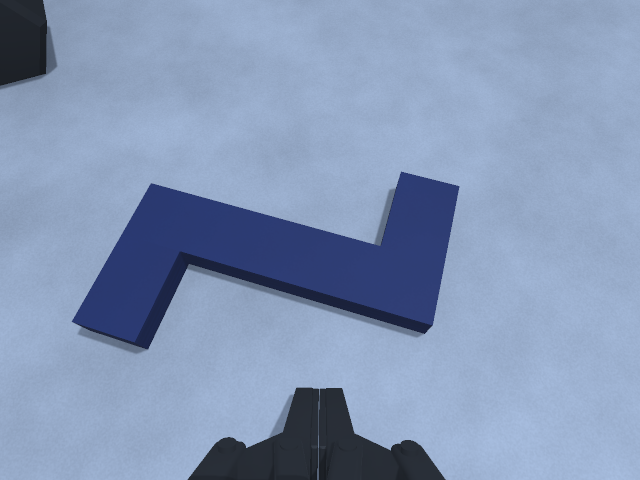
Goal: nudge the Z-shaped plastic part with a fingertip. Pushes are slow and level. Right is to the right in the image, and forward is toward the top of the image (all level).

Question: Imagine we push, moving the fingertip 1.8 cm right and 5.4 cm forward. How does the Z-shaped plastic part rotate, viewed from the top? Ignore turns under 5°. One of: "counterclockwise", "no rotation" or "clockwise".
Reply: counterclockwise
